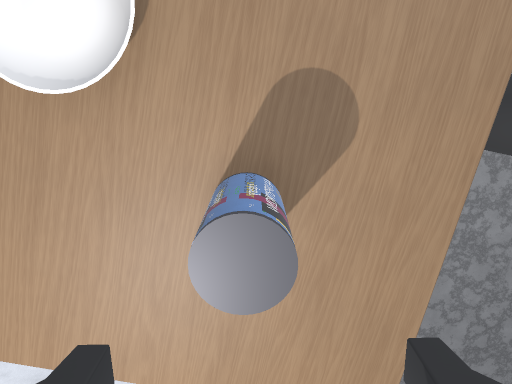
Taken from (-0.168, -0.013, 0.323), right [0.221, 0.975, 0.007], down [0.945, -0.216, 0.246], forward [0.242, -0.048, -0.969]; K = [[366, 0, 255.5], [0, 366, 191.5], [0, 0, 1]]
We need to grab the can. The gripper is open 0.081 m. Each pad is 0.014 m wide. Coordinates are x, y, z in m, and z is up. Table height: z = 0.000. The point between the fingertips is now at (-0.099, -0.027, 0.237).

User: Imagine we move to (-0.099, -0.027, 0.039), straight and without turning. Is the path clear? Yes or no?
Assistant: No
